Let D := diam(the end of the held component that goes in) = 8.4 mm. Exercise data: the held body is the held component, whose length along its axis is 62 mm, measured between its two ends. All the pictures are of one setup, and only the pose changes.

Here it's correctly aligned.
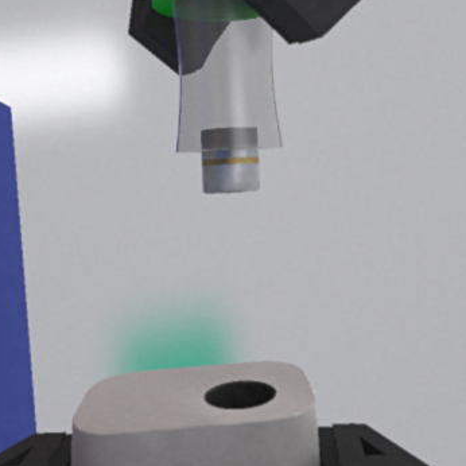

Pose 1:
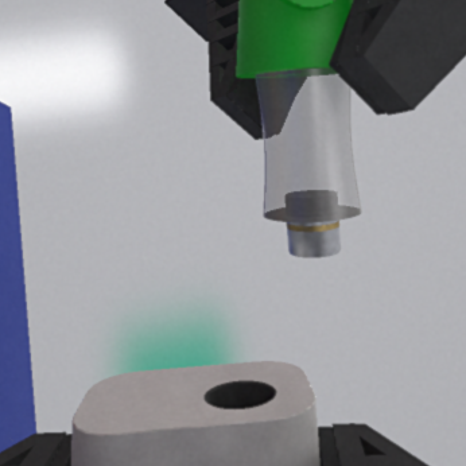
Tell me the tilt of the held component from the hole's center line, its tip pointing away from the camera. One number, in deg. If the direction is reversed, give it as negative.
5
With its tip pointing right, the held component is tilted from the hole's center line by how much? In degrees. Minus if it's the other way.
0
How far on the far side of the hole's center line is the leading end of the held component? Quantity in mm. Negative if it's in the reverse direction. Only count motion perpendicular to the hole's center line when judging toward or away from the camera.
10
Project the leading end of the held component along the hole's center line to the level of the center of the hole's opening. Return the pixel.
(322, 365)

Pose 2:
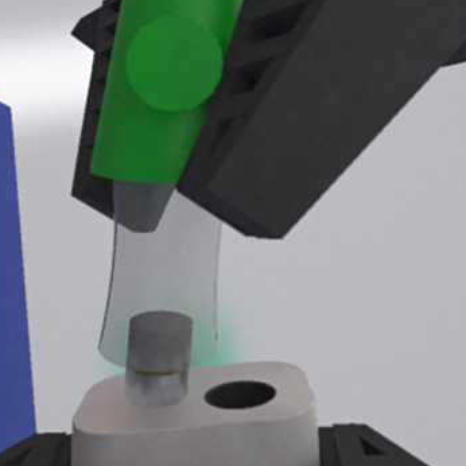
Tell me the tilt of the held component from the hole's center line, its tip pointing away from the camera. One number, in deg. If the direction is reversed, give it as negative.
6
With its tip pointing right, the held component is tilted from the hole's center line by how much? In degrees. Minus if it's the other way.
-6
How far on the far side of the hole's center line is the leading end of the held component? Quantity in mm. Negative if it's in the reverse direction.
-2
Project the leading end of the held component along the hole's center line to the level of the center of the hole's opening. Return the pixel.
(156, 407)

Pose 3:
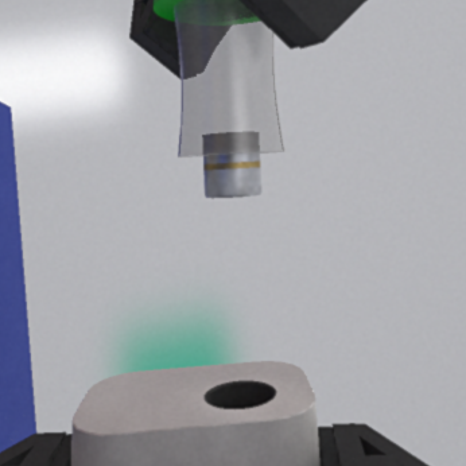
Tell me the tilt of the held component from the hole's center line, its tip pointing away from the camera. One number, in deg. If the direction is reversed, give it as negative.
0
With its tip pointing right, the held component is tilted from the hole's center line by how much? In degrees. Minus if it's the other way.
0
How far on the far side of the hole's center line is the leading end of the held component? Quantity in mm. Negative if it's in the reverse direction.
0
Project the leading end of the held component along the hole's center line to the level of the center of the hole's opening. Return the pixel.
(242, 393)

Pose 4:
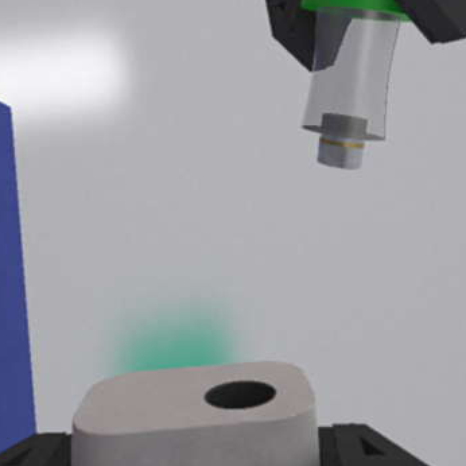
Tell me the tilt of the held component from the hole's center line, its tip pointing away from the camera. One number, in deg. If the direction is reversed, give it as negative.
10
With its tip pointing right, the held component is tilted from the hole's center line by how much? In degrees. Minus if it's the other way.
-11
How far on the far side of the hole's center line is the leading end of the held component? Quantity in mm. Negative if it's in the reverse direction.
24
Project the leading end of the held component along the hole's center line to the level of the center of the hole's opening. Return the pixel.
(352, 336)
